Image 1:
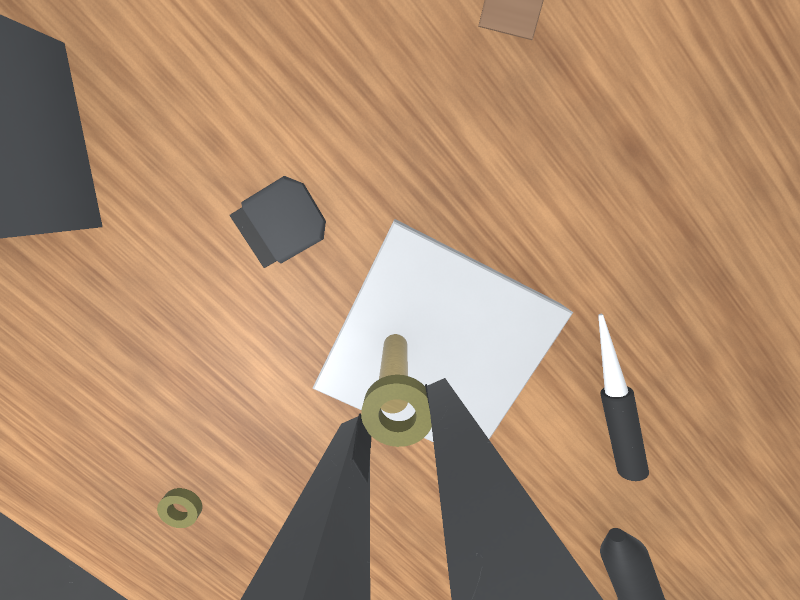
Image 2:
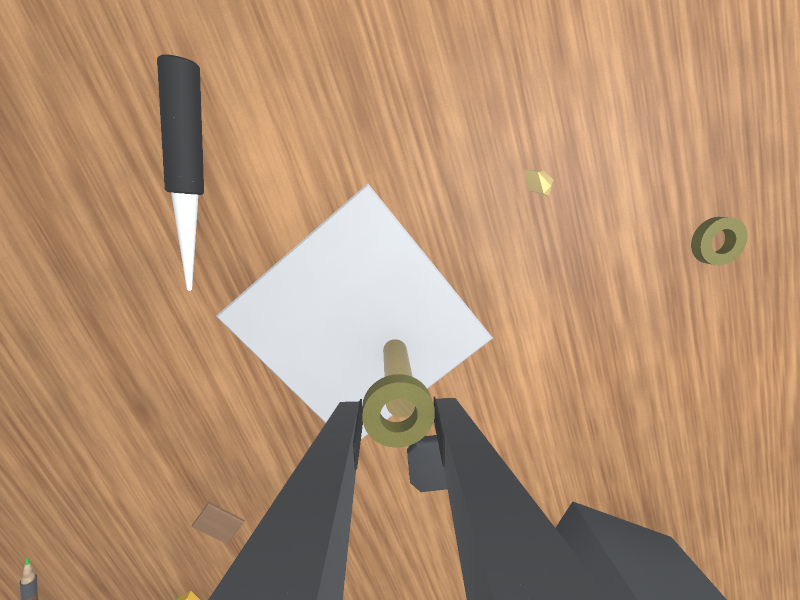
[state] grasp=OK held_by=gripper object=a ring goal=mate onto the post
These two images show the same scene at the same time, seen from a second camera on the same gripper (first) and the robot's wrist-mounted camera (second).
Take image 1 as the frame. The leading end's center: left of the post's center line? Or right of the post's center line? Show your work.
Leading end at (398, 405), post at (392, 399)
Gap along the axis ≈ 4.0 mm
Pushed straight on, it lands at (398, 399)
Its miss has a component of 6.2 px right
Scale that way ≈ 2.58 px/mm
Offset = 6.2 / 2.58 = 2.4 mm
=> right
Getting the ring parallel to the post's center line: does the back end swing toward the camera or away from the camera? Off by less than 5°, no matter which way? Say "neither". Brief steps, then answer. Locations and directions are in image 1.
If it were straight, the ring would be seen about 31° from end-on
It's seen about 33° from end-on
Its back end leans 33 - 31 = 2° away from the camera, so its leading end points toward the camera
=> neither
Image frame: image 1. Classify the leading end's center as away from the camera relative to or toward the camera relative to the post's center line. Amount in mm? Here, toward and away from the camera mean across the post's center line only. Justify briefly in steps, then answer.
Image 1: leading end at (398, 405), post at (392, 399)
Image 2: leading end at (397, 405), post at (401, 403)
Let g be the gap along the axis, d the offset away from image 1's camera, and s the offset to the right in image 1
s ≈ 2.4 mm
In image 1 it looks 2.1 mm out along the axis: 0.51 g + 0.86 d - 0.01 s = 2.1
In image 2 it looks 0.8 mm out along the axis: 0.5 g - 0.72 d - 0.47 s = 0.8
Solving: g = 4.0 mm, d = 0.1 mm
=> away, 0.1 mm
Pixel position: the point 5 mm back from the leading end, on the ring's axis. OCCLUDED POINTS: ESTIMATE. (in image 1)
(397, 413)
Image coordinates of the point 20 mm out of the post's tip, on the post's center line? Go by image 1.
(390, 430)
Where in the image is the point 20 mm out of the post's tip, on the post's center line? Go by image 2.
(405, 433)
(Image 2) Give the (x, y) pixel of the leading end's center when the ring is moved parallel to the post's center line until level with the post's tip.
(396, 400)
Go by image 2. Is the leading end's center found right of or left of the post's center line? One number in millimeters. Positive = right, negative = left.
-2.0
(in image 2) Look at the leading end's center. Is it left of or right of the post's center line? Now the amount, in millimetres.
left, 2.0 mm
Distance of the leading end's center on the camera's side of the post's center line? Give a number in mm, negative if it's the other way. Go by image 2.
1.4
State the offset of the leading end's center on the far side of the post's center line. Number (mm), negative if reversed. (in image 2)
-1.4
